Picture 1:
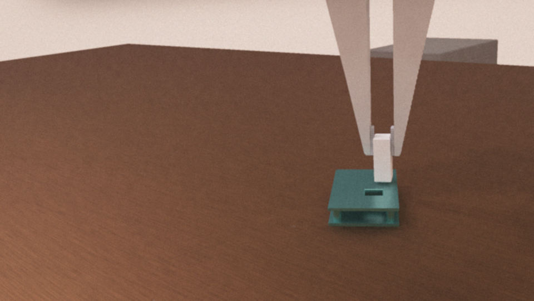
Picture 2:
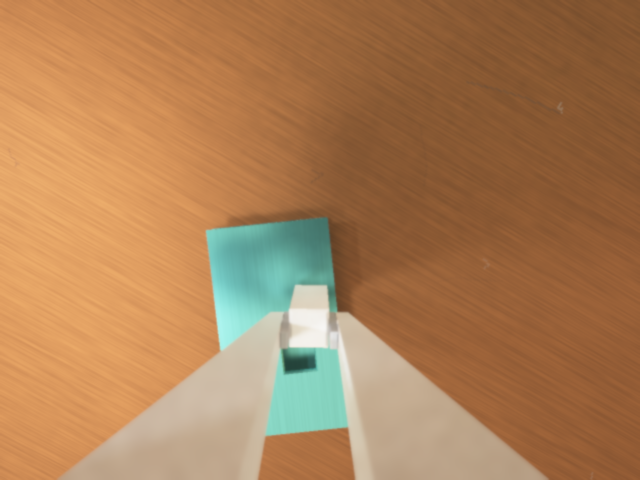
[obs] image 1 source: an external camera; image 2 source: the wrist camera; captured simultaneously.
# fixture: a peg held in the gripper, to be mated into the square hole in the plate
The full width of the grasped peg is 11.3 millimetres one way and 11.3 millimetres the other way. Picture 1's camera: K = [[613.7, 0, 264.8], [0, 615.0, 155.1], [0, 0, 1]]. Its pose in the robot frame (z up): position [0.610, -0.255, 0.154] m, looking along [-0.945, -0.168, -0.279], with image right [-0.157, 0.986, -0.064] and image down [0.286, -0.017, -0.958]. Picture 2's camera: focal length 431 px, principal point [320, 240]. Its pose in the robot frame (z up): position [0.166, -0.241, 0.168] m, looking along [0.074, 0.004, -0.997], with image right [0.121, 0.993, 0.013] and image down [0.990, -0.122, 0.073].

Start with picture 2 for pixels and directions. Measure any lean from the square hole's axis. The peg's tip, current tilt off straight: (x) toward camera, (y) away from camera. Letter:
x
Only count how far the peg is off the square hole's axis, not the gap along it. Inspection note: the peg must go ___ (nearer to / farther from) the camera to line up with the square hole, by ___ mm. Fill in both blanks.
Farther from, 22 mm
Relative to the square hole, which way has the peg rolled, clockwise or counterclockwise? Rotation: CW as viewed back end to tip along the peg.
clockwise
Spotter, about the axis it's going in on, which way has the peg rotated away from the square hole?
Clockwise
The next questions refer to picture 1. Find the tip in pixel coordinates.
[383, 179]
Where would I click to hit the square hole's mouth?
[373, 192]
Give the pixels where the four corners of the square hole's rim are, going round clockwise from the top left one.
[364, 189], [382, 189], [382, 195], [364, 195]
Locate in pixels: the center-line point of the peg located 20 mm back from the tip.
[382, 152]
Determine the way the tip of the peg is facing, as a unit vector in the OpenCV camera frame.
[0.09, 0.94, 0.32]
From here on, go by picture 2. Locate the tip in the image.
[311, 300]
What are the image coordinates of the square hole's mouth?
[298, 356]
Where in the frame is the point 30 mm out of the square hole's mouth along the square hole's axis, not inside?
[295, 390]
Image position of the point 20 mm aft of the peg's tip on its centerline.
[309, 316]
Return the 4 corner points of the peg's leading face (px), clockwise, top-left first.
[297, 286], [324, 287], [324, 313], [297, 313]
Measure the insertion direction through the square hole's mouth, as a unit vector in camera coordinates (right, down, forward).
[-0.01, -0.07, 1.00]
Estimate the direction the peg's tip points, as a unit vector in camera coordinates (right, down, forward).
[0.00, -0.12, 0.99]
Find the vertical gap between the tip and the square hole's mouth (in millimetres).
2
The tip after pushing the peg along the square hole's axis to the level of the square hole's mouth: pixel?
[311, 299]
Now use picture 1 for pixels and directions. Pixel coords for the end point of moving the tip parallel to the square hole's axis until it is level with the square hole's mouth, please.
[383, 182]
